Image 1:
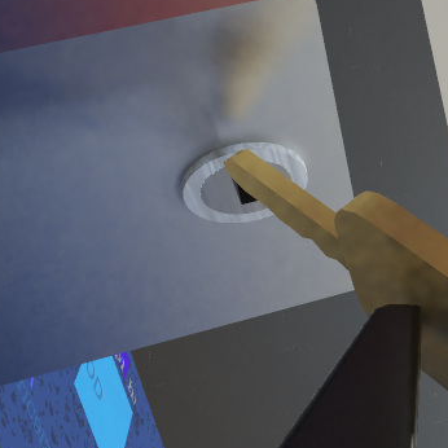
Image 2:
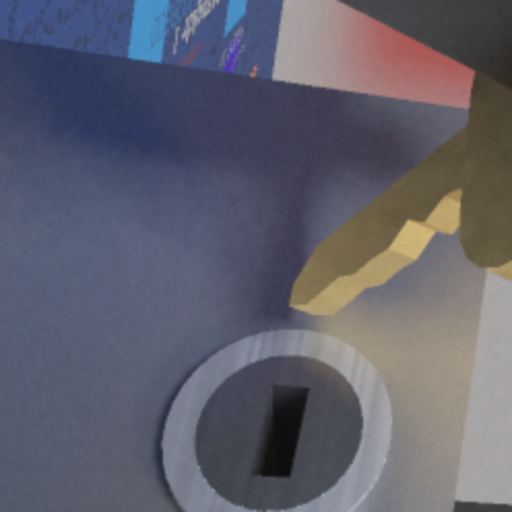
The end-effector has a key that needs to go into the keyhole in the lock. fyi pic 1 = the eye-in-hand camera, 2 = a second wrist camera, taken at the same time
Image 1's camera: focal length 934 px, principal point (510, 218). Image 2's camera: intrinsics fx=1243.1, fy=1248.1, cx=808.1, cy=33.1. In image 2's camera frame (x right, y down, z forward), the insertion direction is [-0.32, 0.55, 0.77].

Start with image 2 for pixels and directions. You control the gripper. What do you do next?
Tilt the key's rear end 31° to the left and 4° nearer to the camera, pivoting on its tip. Move the key 2 mm to the left and 10 mm nearer to the camera. Then push it straight in.
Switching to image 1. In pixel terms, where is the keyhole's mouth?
(246, 188)
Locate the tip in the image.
(232, 162)
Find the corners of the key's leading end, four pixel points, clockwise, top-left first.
(223, 162), (238, 151), (242, 162), (227, 173)
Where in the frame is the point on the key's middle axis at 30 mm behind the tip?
(385, 275)
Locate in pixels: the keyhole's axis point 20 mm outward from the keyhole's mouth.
(273, 306)
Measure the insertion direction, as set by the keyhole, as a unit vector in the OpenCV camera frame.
[-0.32, -0.82, 0.48]
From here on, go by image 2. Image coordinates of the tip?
(304, 300)
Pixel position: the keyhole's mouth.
(280, 430)
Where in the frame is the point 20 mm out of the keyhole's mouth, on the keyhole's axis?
(278, 345)
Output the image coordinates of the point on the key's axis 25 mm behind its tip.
(484, 160)
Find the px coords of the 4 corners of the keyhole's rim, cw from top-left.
(271, 384), (309, 388), (290, 478), (250, 475)
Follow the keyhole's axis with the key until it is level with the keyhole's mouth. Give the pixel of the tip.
(304, 312)
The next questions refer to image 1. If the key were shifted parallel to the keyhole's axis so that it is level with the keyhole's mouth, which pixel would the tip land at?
(229, 146)
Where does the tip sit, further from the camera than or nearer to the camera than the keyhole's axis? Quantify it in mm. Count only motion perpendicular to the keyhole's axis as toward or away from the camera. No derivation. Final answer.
nearer, 10 mm
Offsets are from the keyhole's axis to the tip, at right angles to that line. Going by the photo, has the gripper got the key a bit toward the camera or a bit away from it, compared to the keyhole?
A bit toward the camera, 10 mm.
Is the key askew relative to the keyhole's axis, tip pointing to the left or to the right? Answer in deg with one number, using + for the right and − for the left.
-29
